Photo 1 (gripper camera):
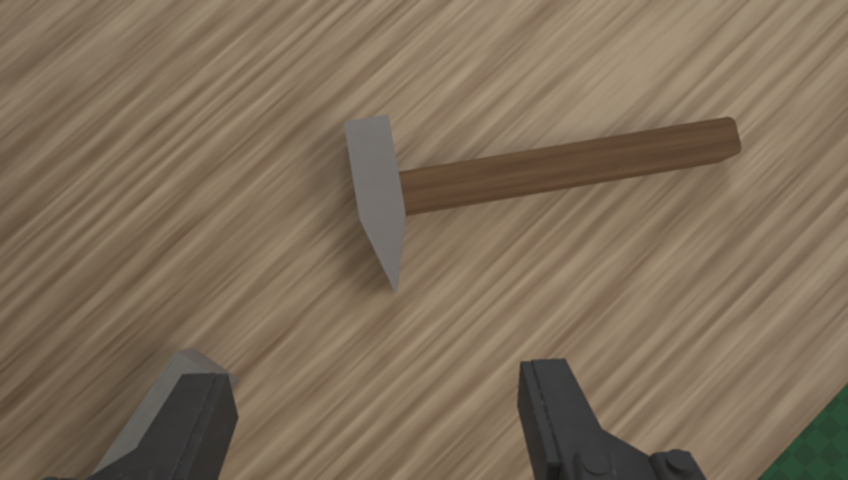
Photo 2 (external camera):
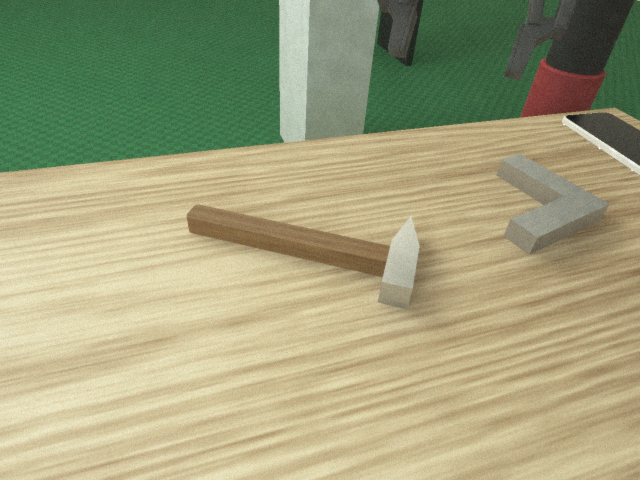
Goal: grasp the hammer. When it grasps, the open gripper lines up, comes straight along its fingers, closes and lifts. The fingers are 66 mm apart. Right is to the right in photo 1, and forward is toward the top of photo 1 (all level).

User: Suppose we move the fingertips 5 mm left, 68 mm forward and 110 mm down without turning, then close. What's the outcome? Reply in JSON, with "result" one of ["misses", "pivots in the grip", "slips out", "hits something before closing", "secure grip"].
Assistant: {"result": "secure grip"}

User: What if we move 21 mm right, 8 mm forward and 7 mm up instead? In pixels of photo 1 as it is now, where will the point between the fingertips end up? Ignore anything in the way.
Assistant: (467, 357)

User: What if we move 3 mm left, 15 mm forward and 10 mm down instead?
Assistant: (367, 324)

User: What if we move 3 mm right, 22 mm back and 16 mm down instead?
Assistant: (391, 468)

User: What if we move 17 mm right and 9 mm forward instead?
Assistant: (450, 351)

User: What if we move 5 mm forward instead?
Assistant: (376, 369)

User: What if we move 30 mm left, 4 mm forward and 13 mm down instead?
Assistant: (260, 363)
